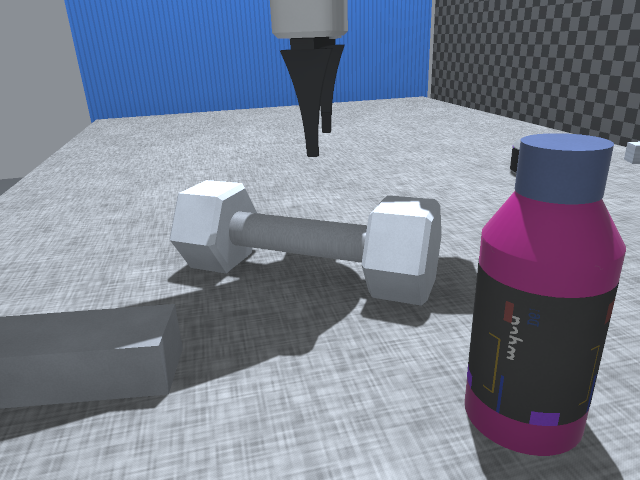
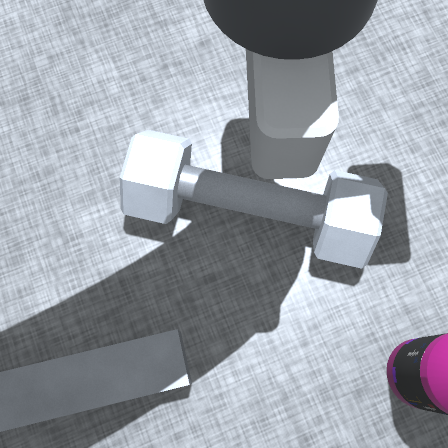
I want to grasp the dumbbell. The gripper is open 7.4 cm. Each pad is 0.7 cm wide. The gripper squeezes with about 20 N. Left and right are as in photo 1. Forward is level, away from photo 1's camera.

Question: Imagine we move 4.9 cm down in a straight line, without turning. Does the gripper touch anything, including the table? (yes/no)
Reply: yes
